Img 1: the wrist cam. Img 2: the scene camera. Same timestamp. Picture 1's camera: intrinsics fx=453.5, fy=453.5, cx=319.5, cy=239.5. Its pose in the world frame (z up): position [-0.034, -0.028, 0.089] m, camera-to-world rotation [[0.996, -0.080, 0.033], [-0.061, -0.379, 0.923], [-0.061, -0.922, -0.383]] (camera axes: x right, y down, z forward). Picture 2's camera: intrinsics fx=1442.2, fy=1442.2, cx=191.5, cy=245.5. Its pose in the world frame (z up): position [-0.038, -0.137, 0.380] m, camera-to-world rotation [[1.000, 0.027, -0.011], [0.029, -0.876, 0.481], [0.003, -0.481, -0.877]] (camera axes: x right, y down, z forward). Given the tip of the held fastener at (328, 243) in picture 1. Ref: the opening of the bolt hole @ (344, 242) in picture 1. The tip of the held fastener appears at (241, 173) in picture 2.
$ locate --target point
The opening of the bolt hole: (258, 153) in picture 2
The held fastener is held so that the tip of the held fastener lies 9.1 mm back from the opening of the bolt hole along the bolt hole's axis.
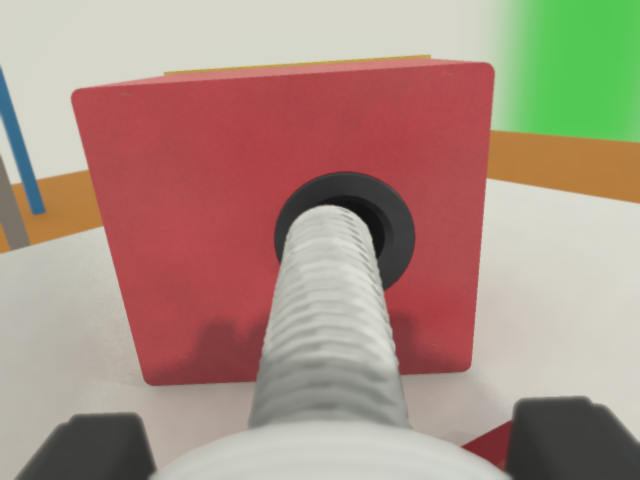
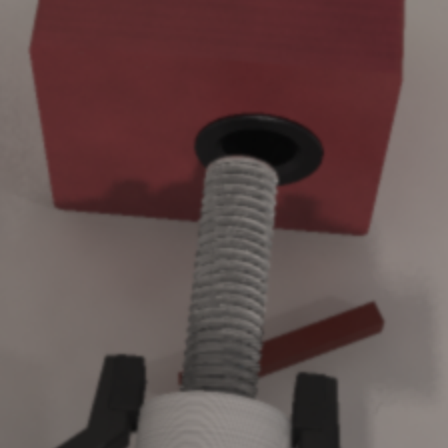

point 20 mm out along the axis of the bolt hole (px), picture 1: (348, 279)
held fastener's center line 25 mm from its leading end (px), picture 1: (328, 302)
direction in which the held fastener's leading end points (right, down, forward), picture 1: [0.01, -0.41, 0.91]
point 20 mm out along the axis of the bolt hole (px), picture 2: (252, 216)
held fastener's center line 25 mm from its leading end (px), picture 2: (233, 255)
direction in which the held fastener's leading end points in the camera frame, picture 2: [0.11, -0.88, 0.45]
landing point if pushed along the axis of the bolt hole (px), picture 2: (244, 145)
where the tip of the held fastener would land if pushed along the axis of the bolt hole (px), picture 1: (328, 229)
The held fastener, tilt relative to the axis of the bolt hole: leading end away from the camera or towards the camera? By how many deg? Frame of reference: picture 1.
2° towards
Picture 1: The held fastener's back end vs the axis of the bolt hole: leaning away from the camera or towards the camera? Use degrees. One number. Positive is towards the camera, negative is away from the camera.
-2
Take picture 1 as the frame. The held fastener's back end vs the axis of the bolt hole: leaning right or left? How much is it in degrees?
1° left
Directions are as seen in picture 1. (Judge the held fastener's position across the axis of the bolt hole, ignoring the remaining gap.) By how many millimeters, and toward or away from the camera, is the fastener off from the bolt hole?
4 mm toward the camera.
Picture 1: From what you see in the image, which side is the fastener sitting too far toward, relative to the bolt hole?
The left
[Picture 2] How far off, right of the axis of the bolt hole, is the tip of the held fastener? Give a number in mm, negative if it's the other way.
-4
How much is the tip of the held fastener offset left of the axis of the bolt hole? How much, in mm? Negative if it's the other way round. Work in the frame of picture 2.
4
